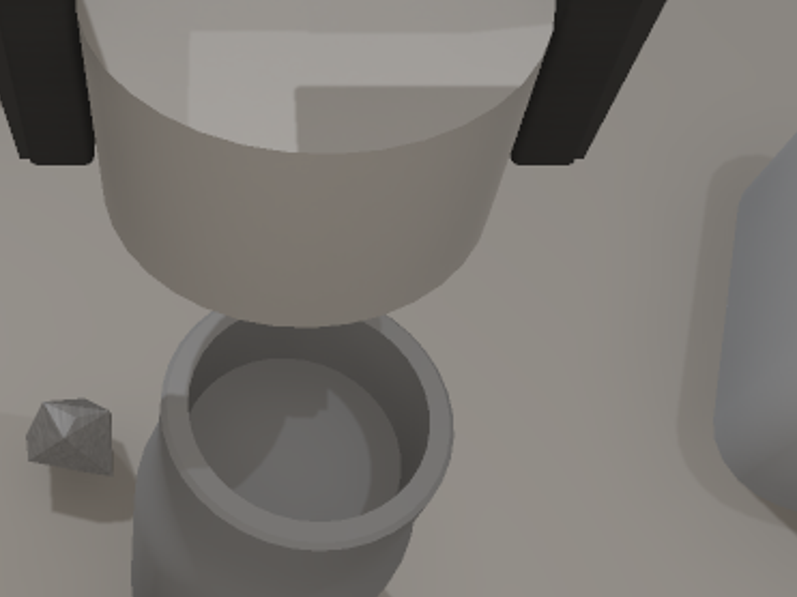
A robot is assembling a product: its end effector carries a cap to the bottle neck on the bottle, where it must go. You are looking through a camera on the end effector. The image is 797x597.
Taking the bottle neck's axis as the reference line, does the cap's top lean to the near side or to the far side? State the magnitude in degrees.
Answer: 3 degrees to the far side
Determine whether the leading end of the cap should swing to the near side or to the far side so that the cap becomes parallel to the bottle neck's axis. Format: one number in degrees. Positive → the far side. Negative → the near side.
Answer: 3
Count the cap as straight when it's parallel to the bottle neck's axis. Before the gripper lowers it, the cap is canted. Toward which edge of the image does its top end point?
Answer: Left
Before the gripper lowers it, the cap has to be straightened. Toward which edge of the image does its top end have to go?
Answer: Right
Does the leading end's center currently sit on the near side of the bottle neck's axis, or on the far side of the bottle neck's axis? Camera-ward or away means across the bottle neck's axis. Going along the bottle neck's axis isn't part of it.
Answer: far side
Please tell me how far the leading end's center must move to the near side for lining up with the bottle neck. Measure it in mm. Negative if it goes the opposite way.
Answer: 14.6
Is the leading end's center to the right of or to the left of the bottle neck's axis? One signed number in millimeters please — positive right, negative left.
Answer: -11.7
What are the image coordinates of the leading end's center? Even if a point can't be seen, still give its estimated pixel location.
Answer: [296, 174]
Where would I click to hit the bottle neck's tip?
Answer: [310, 408]
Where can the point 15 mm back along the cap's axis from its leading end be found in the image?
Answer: [305, 73]
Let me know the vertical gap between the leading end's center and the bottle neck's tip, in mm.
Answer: 30.6
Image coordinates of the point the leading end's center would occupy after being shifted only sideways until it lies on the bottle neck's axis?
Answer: [357, 288]
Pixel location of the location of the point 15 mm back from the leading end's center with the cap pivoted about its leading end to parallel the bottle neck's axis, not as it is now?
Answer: [319, 81]
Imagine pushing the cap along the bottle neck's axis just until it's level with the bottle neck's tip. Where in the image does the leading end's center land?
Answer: [262, 310]
